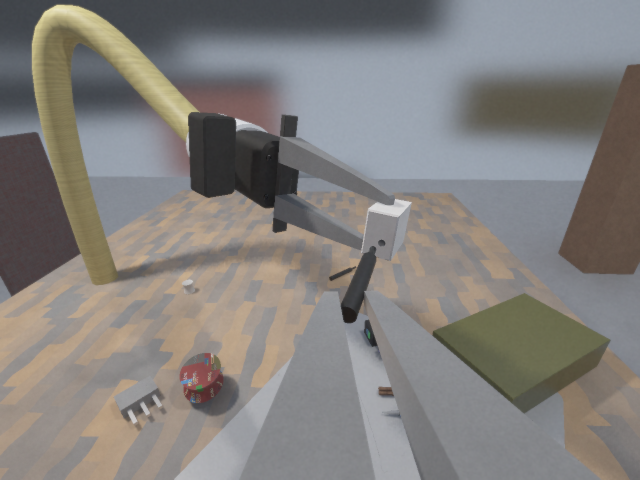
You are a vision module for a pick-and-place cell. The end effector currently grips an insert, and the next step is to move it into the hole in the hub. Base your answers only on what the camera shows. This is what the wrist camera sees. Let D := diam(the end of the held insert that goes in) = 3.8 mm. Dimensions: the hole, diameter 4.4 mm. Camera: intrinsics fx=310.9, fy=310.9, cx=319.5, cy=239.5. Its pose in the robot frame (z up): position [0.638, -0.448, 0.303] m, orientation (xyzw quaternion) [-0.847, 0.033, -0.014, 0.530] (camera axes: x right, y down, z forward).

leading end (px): (373, 248)
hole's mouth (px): (381, 243)
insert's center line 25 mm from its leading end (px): (364, 270)
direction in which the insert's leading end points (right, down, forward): [0.31, -0.40, 0.86]
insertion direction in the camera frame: [0.43, -0.30, 0.85]
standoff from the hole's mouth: 7.1 mm
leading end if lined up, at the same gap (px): (378, 247)
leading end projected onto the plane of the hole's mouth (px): (376, 245)
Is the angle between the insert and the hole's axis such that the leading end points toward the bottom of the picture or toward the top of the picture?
up
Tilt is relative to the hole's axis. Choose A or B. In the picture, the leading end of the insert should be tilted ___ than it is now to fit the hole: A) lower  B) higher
A
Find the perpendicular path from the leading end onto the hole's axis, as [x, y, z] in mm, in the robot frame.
[2.6, -1.3, 1.7]
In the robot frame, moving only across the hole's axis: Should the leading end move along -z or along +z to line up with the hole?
+z
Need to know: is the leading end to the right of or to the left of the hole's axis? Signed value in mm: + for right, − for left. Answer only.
-2.9
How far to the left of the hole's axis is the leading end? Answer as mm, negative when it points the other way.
+2.9
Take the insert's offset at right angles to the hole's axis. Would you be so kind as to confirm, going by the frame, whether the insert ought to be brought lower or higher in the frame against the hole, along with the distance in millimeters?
Higher, 1.6 mm
